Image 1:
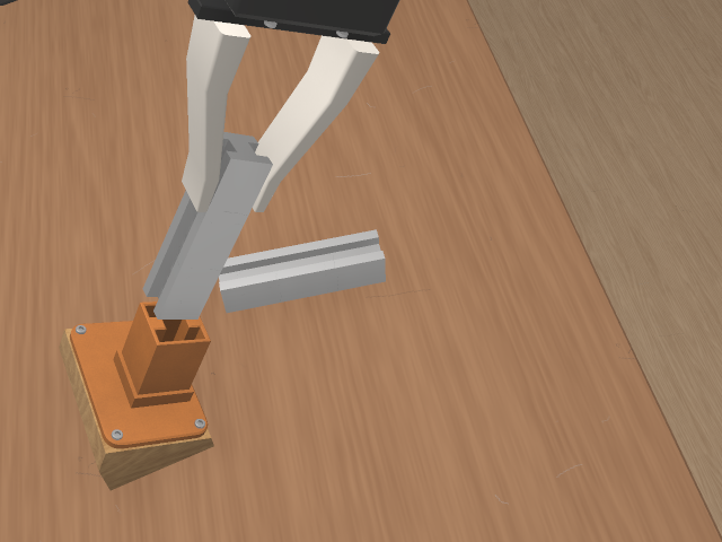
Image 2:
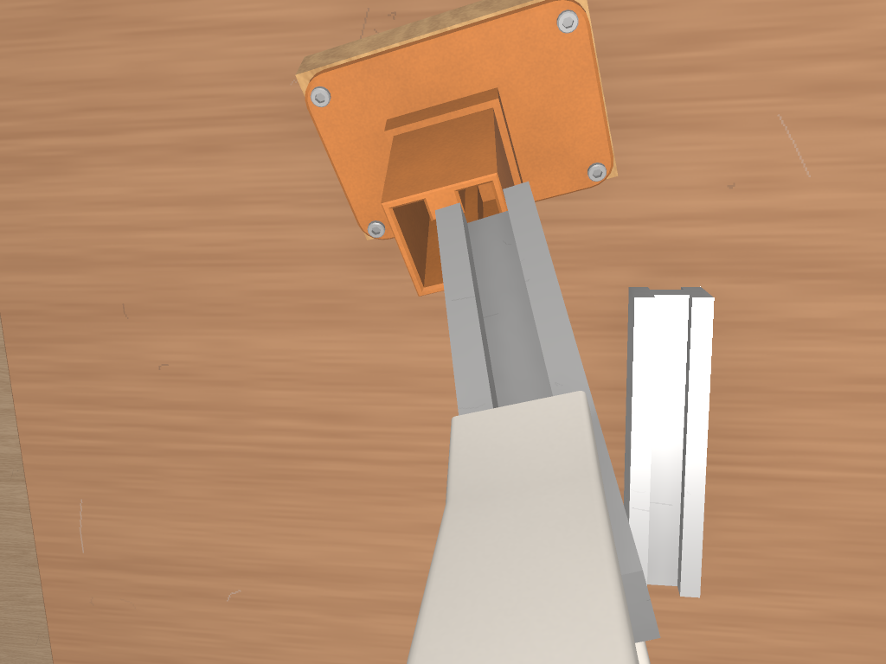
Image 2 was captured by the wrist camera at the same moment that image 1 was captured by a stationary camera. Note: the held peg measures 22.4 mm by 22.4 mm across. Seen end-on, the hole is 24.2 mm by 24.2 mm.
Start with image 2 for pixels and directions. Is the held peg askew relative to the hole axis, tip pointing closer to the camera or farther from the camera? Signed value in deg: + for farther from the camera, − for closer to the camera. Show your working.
Tip at (493, 233)
50 mm back along its center line: (526, 387)
If it were straight, that would be at (500, 373)
The difference has a component of 15.2 px farther from the camera
At about 3.9 px/mm, that's 15.2 / 3.9 = 3.9 mm
Its rear end leans asin(3.9 / 50) = 4° that way, so its tip points closer to the camera
Answer: -4
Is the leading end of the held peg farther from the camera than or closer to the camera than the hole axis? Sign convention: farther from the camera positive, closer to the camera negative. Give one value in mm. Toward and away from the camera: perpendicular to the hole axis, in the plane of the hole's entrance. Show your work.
Image 2: tip at (493, 233), hole at (455, 239)
Image 1: tip at (170, 304), hole at (175, 321)
Let g be the gap along the axis, d the offset away from image 2's camera, and s the offset to the right in image 2
s ≈ 9.3 mm
In image 2 it looks -1.7 mm out along the axis: 0.53 g + 0.85 d - 0.04 s = -1.7
In image 1 it looks -5.7 mm across the axis (right is positive): 0.95 d - 0.33 s = -5.7
Solving: g = 1.9 mm, d = -2.8 mm
Answer: -2.8
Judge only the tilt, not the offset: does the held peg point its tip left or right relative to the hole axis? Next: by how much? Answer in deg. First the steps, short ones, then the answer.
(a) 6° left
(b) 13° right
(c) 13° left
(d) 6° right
Tip at (493, 233)
50 mm back along its center line: (526, 387)
If it were straight, that would be at (500, 373)
The difference has a component of 26.1 px right
At about 5.32 px/mm, that's 26.1 / 5.32 = 4.9 mm
Its rear end leans asin(4.9 / 50) = 6° that way, so its tip points left
Answer: a
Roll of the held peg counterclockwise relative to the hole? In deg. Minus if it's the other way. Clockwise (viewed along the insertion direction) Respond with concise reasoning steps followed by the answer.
Across its tip, its midline runs from (449, 246) to (539, 219)
Matched to the hole, that would run from (449, 246) to (539, 220)
So it's rolled about 1° counterclockwise
Answer: 1
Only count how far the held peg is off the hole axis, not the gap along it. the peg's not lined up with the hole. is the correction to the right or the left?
to the left
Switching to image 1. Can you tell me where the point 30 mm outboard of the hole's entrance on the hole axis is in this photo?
(192, 279)
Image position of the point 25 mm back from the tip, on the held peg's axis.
(187, 266)
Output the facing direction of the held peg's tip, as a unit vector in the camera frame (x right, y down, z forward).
[-0.44, 0.75, 0.49]
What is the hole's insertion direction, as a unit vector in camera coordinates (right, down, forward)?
[-0.39, 0.70, 0.59]
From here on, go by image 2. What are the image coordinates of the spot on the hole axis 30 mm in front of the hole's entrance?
(453, 314)
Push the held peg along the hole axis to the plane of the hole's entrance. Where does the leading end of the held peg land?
(493, 228)
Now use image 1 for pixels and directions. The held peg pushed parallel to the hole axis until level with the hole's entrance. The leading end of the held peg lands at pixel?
(169, 307)
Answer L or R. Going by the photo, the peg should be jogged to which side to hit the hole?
R
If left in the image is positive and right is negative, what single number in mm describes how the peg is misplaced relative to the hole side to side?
+5.6 mm
